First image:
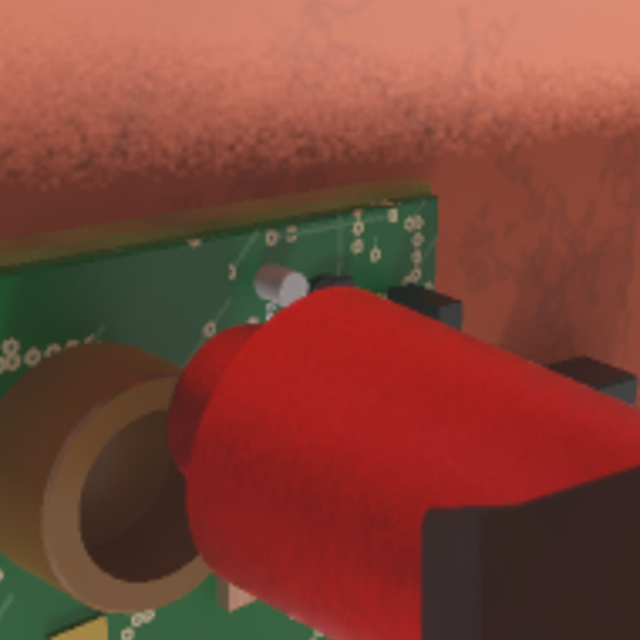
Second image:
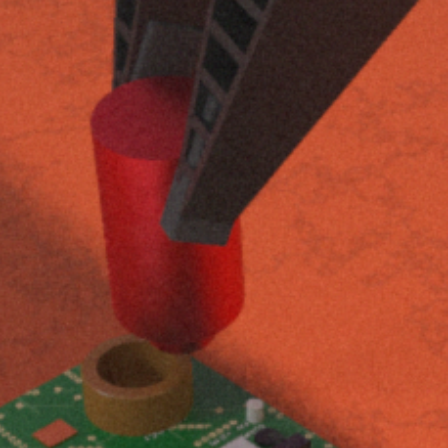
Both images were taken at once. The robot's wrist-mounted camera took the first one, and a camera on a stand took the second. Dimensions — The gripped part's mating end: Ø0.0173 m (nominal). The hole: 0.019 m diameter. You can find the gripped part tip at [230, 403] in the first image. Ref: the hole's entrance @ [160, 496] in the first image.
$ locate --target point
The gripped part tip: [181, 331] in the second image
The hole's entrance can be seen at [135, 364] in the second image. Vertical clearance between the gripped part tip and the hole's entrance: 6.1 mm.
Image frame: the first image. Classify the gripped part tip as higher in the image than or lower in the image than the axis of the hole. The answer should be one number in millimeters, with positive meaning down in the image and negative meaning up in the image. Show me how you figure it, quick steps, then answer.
Tip at [230, 403], hole at [160, 496]
Gap along the axis ≈ 6.1 mm
Pushed straight in, it lands at [189, 385]
Its miss has a component of 113.3 px up in the image
Scale that way ≈ 9.8 px/mm
Offset = 113.3 / 9.8 = 11.6 mm
=> -11.6
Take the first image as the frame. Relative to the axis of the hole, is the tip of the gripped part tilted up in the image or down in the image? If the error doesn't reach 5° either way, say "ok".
ok
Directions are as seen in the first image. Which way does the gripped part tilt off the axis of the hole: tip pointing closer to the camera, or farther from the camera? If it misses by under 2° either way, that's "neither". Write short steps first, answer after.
Tip at [230, 403]
20 mm back along its center line: [388, 480]
If it were straight, that would be at [376, 468]
The difference has a component of 16.9 px farther from the camera
At about 6.9 px/mm, that's 16.9 / 6.9 = 2.4 mm
Its rear end leans asin(2.4 / 20) = 7° that way, so its tip points closer to the camera
=> Closer
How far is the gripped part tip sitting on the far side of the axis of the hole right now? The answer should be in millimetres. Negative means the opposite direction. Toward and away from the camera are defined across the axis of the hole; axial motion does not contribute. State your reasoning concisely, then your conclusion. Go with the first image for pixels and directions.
The first image: tip at [230, 403], hole at [160, 496]
The second image: tip at [181, 331], hole at [135, 364]
Let g be the gap along the axis, d the offset away from the first image's camera, and s the offset downward in the first image
s ≈ -11.6 mm
In the first image it looks 1.5 mm out along the axis: 0.69 g + 0.72 d + 0.04 s = 1.5
In the second image it looks 6.9 mm out along the axis: 0.81 g - 0.59 d - 0.01 s = 6.9
Solving: g = 6.1 mm, d = -3.1 mm
=> -3.1
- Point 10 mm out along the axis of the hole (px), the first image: [226, 530]
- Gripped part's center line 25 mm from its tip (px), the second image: [174, 250]
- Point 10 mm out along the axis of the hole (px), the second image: [132, 330]
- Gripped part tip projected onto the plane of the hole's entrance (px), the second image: [183, 352]
